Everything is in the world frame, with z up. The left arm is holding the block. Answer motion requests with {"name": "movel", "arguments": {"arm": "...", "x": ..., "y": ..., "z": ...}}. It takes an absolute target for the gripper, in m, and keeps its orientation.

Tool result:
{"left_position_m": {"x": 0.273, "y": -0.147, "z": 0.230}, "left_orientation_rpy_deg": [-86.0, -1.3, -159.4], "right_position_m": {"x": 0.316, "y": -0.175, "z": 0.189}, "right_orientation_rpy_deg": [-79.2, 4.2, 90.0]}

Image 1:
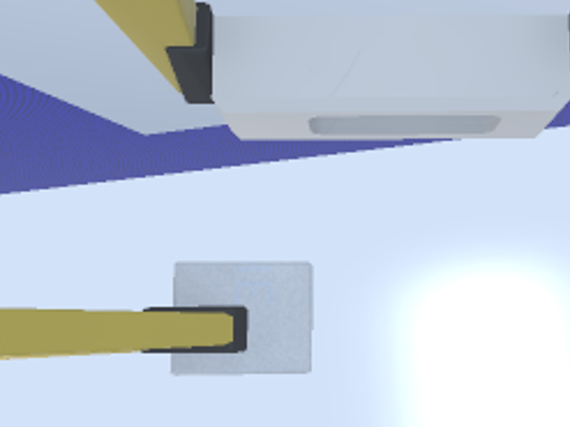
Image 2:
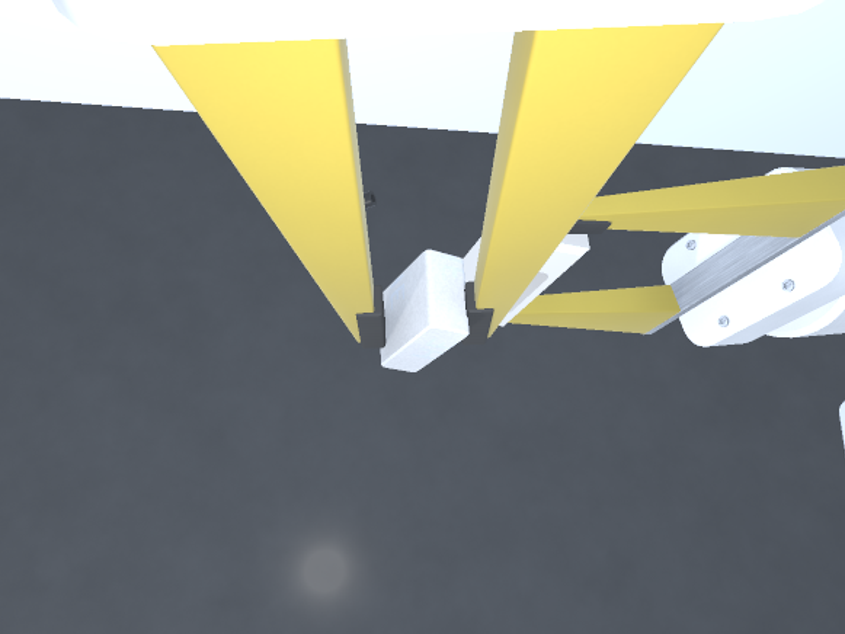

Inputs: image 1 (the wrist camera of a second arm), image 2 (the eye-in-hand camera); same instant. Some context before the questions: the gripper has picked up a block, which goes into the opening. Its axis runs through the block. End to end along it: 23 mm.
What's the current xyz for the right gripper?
{"x": 0.316, "y": -0.175, "z": 0.189}
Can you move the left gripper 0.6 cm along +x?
{"name": "movel", "arguments": {"arm": "left", "x": 0.279, "y": -0.147, "z": 0.230}}
